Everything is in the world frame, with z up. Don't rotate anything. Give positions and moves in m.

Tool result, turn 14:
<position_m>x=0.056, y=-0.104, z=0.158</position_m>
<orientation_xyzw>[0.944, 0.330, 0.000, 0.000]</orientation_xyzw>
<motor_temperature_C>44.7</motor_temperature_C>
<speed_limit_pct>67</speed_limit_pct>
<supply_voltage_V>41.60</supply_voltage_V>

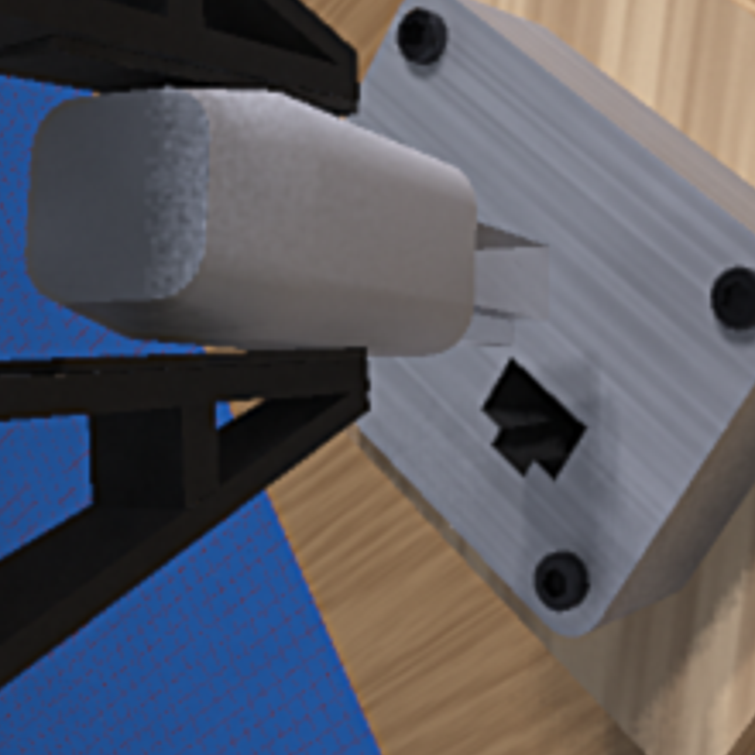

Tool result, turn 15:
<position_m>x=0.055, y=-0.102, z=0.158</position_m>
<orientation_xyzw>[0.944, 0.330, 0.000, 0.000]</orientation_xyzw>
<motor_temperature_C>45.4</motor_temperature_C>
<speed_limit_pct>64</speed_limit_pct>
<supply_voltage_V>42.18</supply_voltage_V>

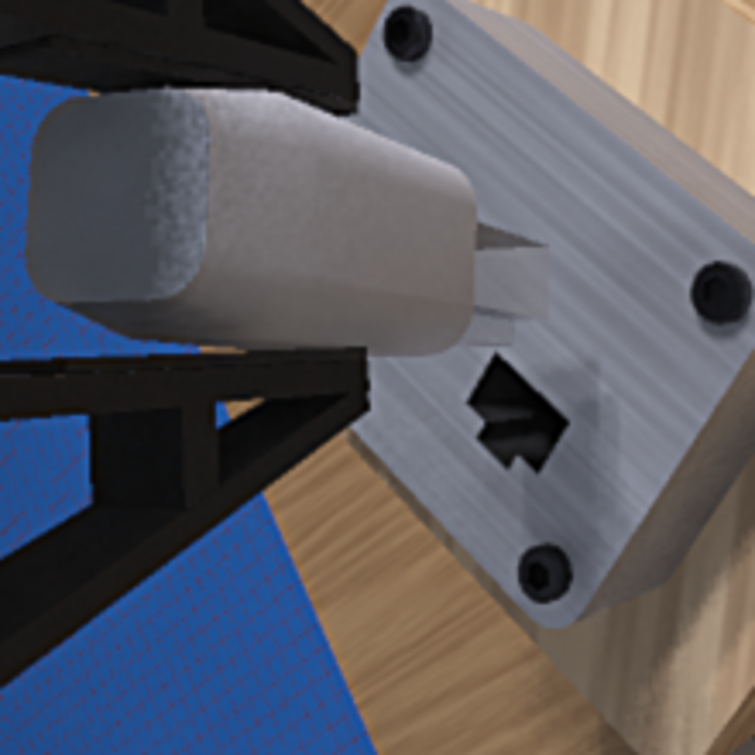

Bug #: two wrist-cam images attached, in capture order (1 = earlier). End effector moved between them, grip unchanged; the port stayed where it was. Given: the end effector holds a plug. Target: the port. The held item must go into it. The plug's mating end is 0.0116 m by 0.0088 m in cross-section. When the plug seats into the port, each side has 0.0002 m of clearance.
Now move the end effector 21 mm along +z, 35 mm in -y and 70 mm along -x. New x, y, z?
x=-0.015, y=-0.137, z=0.179
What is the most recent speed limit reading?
64%
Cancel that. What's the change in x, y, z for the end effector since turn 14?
x=-0.001, y=0.002, z=0.000
